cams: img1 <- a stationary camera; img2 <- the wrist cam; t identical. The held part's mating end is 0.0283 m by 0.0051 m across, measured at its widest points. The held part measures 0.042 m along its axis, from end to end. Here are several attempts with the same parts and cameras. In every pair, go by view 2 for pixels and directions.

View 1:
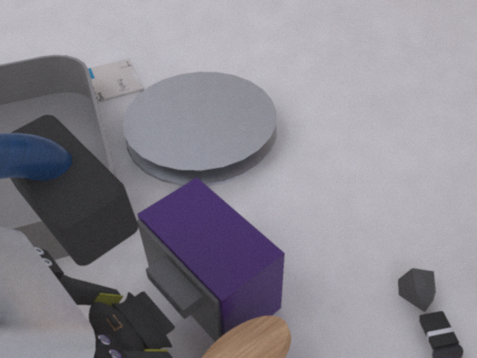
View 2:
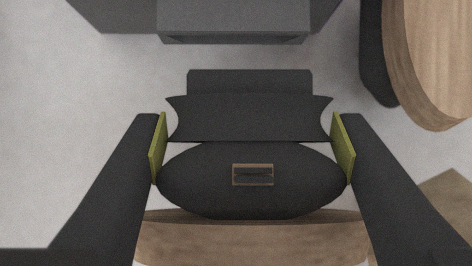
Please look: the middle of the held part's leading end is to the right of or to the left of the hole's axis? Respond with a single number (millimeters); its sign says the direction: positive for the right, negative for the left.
+4
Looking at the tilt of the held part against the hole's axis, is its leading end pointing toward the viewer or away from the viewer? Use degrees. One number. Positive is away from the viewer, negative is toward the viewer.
0
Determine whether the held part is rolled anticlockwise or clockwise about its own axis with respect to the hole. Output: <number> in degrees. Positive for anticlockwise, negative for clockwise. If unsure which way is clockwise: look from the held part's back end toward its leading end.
+1
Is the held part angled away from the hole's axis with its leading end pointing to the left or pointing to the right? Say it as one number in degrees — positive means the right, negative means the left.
0
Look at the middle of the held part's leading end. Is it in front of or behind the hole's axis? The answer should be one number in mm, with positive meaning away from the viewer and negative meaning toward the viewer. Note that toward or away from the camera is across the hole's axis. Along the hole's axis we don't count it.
+5

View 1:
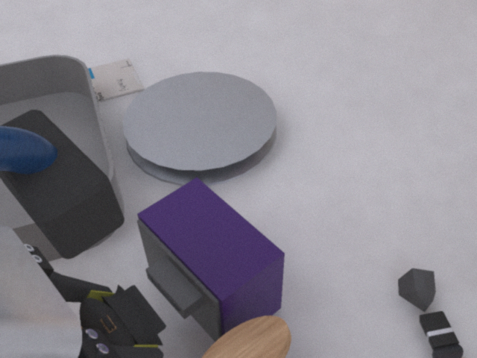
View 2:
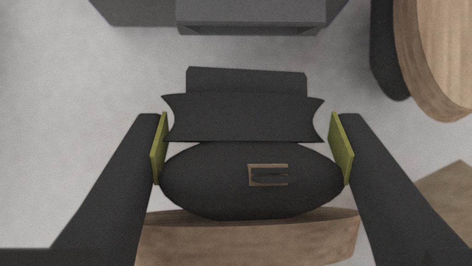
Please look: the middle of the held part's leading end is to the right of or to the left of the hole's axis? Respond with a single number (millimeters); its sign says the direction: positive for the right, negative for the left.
-1
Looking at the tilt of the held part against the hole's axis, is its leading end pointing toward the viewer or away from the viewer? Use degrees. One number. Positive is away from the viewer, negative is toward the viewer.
0
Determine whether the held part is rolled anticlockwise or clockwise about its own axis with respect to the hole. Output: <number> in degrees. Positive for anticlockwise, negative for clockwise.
-12
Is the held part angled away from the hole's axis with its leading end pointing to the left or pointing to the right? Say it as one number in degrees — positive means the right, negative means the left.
0
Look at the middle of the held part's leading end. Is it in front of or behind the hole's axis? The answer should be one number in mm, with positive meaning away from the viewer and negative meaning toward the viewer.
+3

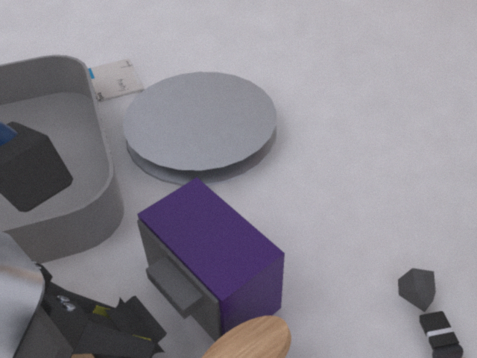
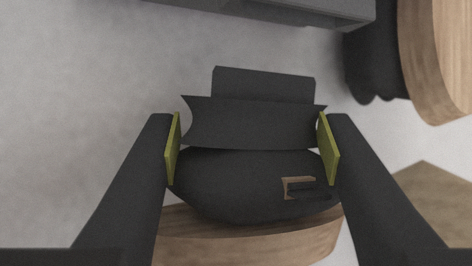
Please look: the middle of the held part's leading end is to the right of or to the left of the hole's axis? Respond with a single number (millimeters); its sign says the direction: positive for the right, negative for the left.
-8
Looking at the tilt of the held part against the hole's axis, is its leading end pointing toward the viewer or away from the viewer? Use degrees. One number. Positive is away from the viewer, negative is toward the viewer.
-9
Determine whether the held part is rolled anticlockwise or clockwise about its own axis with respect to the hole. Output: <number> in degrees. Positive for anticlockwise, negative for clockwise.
-7
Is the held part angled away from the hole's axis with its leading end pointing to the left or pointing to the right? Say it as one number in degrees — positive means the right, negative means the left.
+5
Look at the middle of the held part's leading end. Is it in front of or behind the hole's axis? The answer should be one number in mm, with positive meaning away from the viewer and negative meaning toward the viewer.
+10
